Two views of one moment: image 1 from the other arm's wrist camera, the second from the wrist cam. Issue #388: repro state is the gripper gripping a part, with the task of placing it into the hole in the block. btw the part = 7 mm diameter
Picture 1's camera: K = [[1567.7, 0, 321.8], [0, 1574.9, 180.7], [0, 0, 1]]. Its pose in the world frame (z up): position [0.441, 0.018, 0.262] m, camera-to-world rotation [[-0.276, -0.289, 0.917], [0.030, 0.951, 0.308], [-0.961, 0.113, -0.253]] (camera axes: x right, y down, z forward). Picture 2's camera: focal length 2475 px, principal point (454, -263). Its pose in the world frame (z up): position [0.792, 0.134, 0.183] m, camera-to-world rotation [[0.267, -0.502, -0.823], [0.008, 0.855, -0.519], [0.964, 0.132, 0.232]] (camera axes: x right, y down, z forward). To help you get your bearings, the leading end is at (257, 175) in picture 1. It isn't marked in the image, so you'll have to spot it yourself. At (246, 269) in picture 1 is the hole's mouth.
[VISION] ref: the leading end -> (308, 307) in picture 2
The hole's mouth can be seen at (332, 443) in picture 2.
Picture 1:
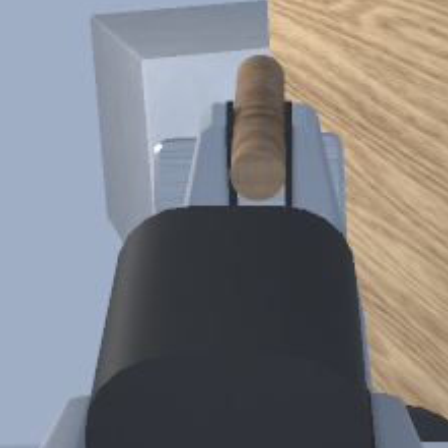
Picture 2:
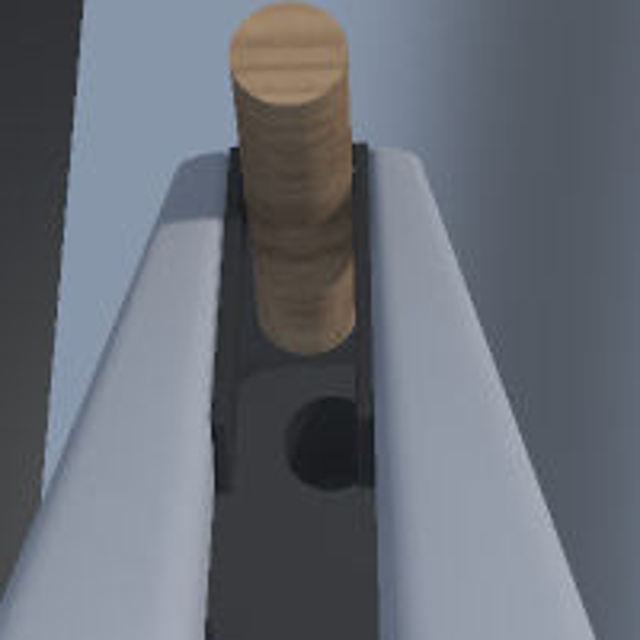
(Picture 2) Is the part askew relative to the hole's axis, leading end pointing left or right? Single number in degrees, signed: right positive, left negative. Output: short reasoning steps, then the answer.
Leading end at (308, 307)
30 mm back along its center line: (291, 91)
If it were straight, that would be at (291, 91)
The difference has a component of 0.0 px right
At about 16.53 px/mm, that's 0.0 / 16.53 = 0.0 mm
Its back end leans asin(0.0 / 30) = 0° that way
Answer: 0
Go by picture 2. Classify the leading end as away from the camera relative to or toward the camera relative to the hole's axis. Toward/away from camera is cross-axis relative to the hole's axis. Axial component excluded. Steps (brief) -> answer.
Leading end at (308, 307), hole at (332, 443)
Gap along the axis ≈ 28.1 mm
Pushed straight in, it lands at (320, 462)
Its miss has a component of 18.2 px toward the camera
Scale that way ≈ 12.14 px/mm
Offset = 18.2 / 12.14 = 1.5 mm
Answer: toward
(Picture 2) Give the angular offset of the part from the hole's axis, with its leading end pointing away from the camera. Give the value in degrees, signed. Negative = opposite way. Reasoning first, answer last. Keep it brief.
If it were straight, the part would be seen about 25° from end-on
It's seen about 25° from end-on
Its back end leans 25 - 25 = 0°
Answer: 0
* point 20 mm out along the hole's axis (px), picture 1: (249, 191)
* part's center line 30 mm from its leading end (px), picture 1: (260, 88)
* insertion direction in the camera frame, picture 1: [0.03, 0.42, -0.91]
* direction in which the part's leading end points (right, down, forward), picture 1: [0.03, 0.42, -0.91]
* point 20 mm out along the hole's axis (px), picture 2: (324, 335)
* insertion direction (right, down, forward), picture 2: [-0.01, 0.62, 0.79]
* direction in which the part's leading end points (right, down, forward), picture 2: [-0.01, 0.62, 0.79]
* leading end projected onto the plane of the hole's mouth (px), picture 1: (255, 281)
